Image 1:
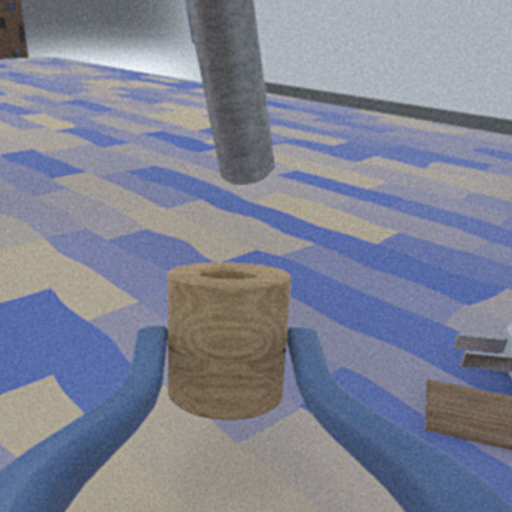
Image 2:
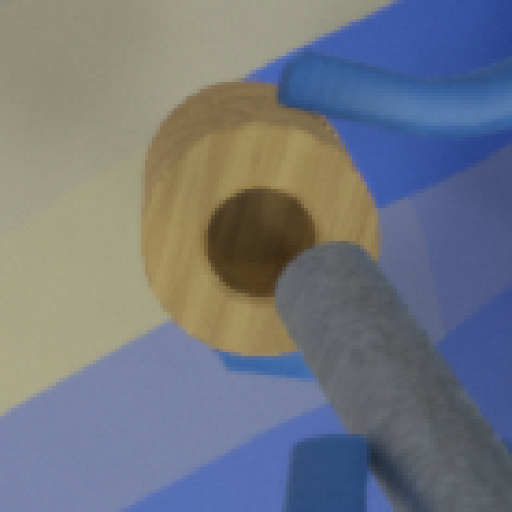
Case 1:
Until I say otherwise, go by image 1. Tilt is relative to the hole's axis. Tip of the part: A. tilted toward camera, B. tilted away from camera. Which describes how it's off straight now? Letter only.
B

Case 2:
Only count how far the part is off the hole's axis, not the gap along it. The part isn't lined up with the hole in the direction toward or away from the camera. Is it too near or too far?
Too near

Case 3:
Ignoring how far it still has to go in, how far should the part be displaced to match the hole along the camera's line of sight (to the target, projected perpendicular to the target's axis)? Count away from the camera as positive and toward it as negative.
+3.7 mm

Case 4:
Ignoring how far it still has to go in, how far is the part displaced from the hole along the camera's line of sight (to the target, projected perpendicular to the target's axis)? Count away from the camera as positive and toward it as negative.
-3.7 mm

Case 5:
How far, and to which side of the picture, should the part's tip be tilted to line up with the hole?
12° to the left

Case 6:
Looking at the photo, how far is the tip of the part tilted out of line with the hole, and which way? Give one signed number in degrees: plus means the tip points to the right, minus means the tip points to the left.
12°

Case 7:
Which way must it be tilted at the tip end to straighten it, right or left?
left

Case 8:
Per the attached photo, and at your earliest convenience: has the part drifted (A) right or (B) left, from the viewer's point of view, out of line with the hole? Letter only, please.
A

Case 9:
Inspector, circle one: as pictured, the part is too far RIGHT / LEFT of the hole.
Right

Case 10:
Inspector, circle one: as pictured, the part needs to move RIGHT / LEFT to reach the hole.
Left
